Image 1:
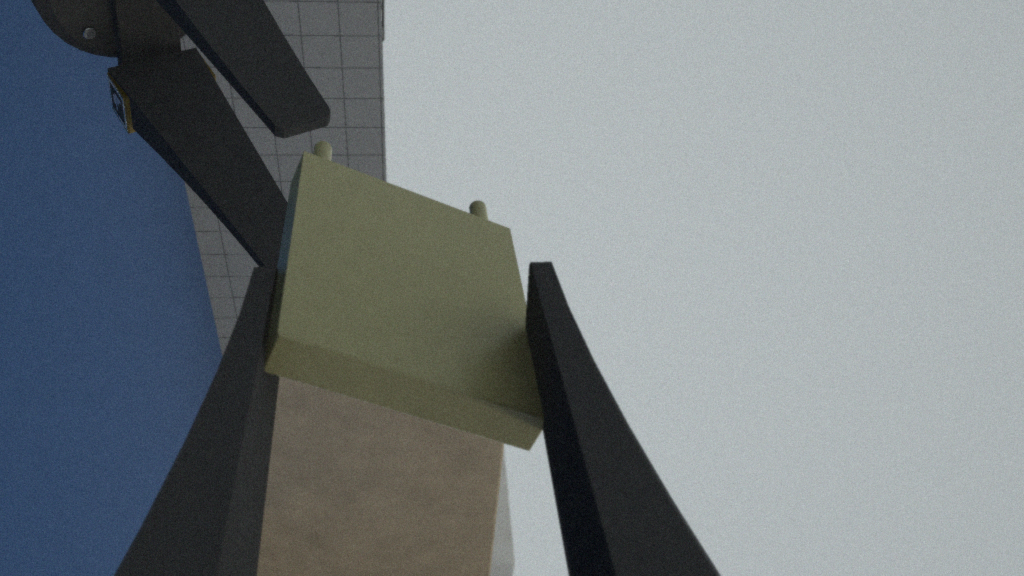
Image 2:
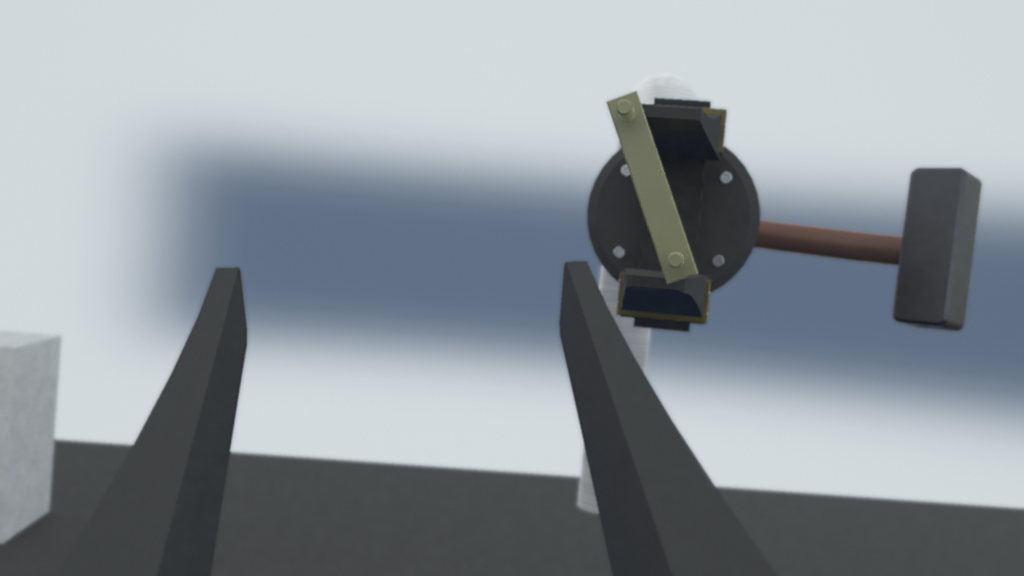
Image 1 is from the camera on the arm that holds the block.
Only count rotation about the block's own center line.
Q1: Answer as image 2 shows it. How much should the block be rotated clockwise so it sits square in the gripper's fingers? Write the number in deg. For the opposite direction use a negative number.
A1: 24
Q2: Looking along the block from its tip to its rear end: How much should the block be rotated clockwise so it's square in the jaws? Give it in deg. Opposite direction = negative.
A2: 24
